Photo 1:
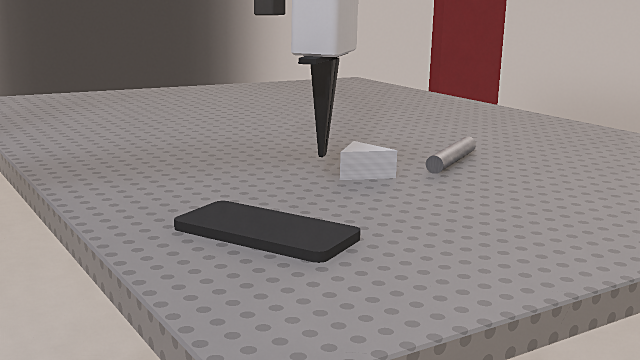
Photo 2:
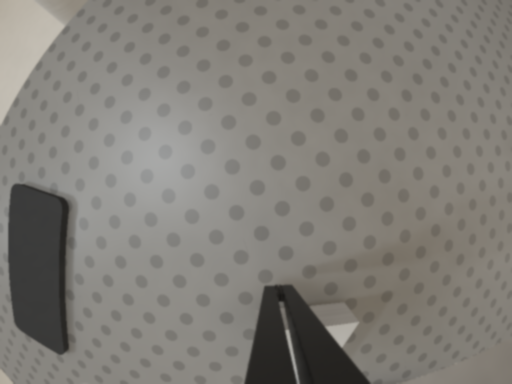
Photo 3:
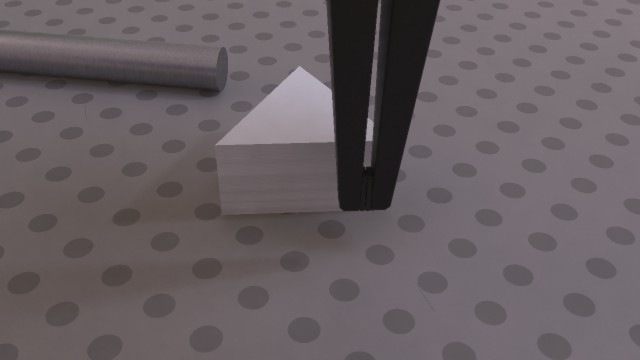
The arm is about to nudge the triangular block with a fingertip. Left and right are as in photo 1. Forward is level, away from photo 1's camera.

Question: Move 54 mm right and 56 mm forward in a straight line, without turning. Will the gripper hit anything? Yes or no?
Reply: Yes
